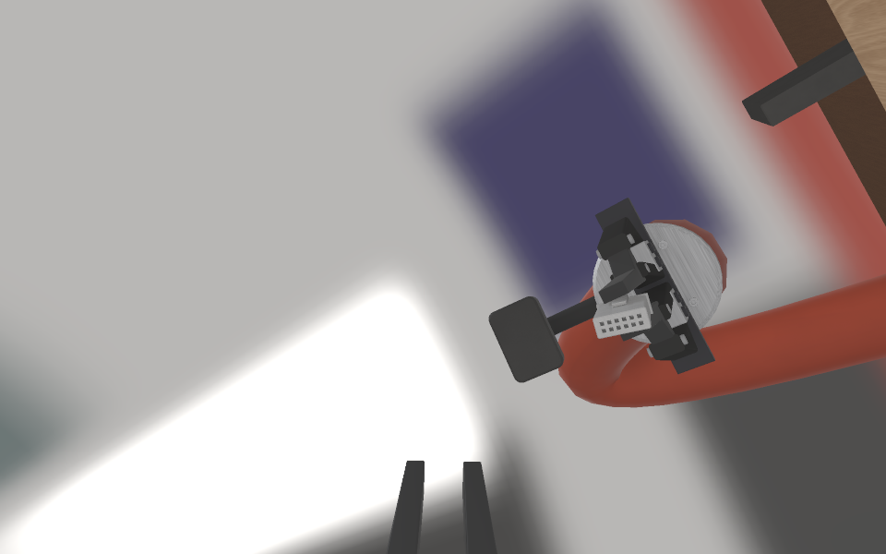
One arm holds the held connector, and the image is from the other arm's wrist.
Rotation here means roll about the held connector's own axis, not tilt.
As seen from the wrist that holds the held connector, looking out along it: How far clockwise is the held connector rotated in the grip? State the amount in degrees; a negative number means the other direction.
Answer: -12
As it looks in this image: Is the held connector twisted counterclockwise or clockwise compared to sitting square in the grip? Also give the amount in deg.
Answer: Clockwise, 12°
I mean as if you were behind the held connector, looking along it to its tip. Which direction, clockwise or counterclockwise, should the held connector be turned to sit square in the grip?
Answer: Clockwise
